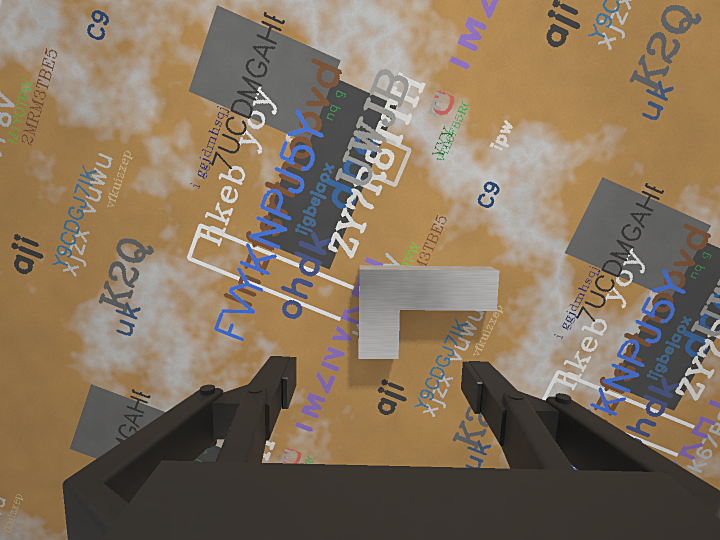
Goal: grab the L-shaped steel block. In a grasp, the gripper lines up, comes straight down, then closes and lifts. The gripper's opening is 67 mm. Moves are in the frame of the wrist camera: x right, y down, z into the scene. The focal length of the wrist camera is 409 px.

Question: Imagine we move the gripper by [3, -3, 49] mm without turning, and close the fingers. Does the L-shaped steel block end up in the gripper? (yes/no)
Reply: no

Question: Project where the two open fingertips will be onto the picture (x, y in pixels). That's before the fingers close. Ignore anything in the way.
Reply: [316, 341] and [443, 344]

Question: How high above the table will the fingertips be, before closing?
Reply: 17 mm
